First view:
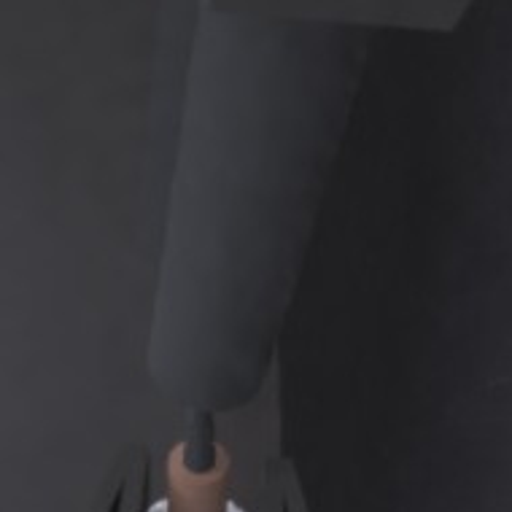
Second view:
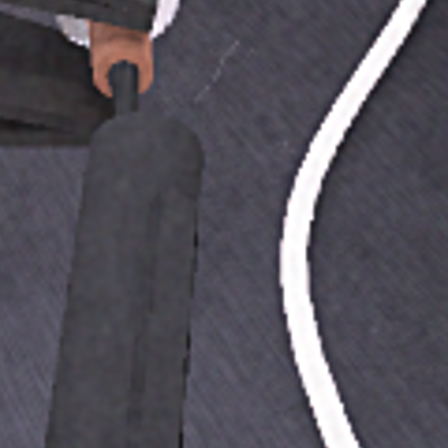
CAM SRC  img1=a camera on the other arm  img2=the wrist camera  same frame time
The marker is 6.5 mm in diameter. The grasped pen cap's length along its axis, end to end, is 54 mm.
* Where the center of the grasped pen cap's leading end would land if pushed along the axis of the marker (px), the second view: [143, 132]
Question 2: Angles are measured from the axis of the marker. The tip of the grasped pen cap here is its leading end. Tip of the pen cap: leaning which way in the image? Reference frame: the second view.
Right
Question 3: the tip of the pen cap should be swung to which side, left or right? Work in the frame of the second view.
left
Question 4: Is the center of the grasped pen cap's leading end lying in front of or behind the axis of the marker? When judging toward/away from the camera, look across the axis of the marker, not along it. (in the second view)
Behind
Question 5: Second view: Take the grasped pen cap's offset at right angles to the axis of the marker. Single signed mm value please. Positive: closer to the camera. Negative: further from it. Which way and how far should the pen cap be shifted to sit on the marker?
1
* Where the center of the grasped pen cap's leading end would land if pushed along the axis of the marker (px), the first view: [206, 389]
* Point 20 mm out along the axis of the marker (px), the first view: [208, 212]
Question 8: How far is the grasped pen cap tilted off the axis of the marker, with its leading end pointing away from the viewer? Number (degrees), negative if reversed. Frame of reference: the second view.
-4
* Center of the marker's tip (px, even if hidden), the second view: [129, 128]
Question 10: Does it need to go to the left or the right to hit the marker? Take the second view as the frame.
left
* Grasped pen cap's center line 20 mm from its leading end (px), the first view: [246, 193]
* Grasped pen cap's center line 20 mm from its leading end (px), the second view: [127, 322]
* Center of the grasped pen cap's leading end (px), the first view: [207, 365]
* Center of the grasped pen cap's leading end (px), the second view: [145, 153]
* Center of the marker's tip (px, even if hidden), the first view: [201, 399]
